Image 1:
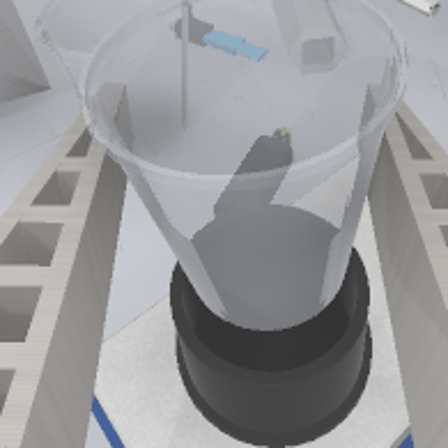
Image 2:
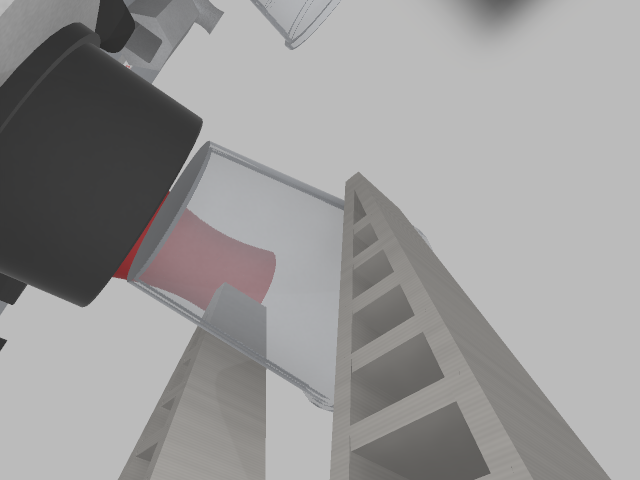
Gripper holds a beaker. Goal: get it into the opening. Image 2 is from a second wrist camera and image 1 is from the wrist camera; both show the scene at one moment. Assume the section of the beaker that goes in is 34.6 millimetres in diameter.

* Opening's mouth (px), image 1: x=267, y=282
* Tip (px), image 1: x=266, y=255
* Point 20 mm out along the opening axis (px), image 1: x=263, y=226
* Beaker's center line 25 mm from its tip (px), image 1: x=256, y=180
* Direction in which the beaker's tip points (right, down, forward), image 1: [0.13, 0.78, 0.62]
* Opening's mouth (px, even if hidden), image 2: x=144, y=209
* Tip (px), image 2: x=168, y=209
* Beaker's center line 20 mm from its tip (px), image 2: x=247, y=250
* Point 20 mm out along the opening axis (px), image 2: x=227, y=255
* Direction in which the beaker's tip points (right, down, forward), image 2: [-0.78, -0.47, -0.41]
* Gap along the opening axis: 4.3 mm
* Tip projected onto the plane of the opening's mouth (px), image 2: x=149, y=198
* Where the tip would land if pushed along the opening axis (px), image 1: x=267, y=266
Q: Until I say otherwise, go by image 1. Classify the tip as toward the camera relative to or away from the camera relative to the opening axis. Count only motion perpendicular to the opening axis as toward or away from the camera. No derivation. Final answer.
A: Away
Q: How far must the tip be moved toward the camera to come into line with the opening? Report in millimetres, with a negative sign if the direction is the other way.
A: 4.0
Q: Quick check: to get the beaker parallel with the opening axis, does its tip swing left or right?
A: Left
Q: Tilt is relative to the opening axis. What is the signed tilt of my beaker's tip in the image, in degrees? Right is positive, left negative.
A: 2°
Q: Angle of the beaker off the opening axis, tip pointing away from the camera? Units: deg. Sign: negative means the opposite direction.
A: 0
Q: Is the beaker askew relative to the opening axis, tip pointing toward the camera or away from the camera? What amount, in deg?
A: 0°
